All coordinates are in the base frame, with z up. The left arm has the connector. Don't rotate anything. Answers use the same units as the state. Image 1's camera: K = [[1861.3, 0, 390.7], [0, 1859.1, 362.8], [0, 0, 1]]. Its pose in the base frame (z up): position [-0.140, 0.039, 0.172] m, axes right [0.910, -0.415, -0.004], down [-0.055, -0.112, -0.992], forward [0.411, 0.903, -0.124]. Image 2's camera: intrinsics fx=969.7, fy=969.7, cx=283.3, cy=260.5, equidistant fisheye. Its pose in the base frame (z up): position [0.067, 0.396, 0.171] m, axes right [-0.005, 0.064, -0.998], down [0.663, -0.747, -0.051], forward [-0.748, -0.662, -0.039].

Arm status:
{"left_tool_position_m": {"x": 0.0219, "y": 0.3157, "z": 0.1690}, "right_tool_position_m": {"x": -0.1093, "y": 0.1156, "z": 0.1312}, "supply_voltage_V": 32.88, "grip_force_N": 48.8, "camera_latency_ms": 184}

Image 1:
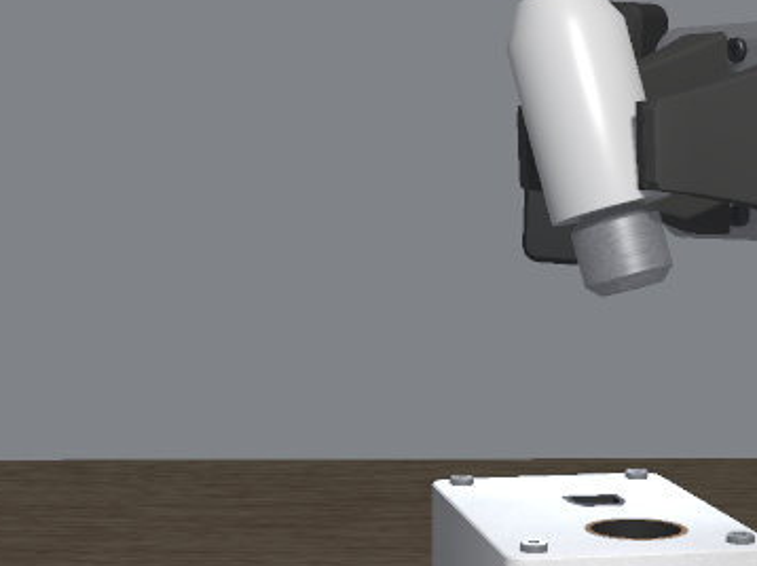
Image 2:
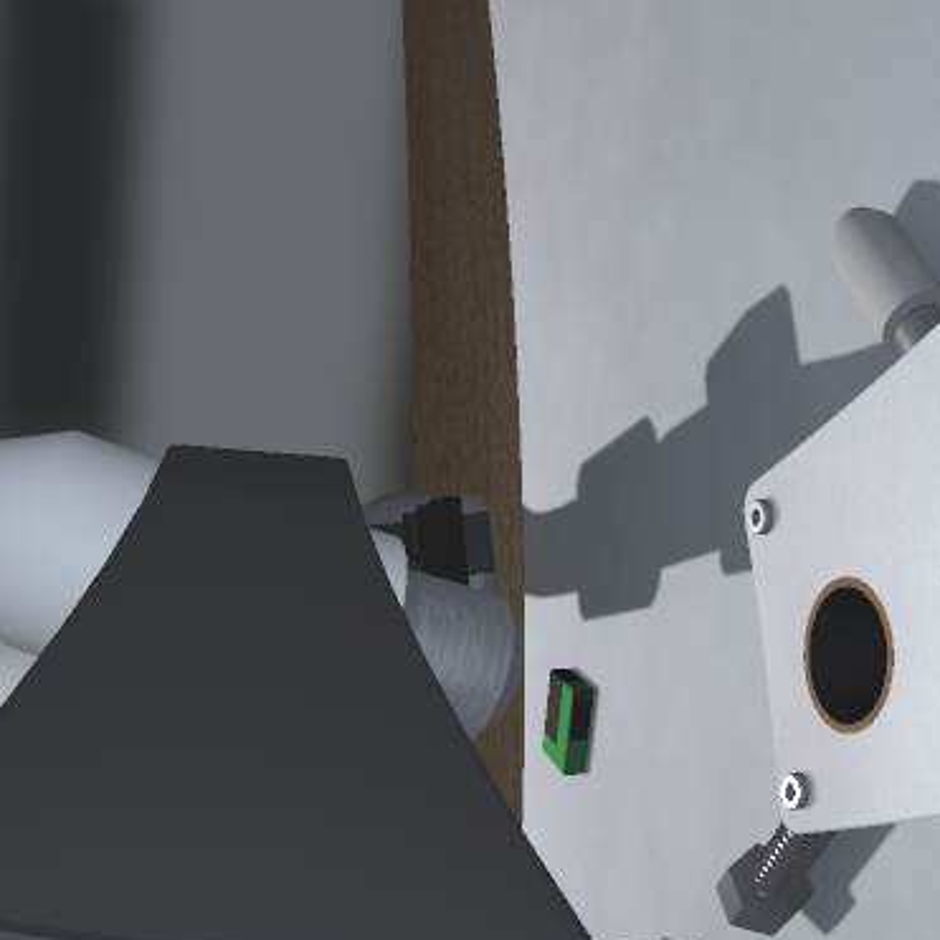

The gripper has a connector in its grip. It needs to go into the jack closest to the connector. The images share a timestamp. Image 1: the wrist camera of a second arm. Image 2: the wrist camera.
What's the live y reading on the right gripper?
0.1156
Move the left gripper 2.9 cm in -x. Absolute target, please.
{"x": -0.0071, "y": 0.3157, "z": 0.1690}
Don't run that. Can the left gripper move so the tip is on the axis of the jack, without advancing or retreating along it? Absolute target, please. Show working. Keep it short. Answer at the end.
Now at {"x": 0.0219, "y": 0.3157, "z": 0.1690}
Move by {"x": 0.0004, "y": -0.0015, "z": 0.0000}
x: 0.0219 + 0.0004 = 0.0223
y: 0.3157 - 0.0015 = 0.3142
z: 0.1690 + 0.0000 = 0.1690
=> {"x": 0.0223, "y": 0.3142, "z": 0.1690}
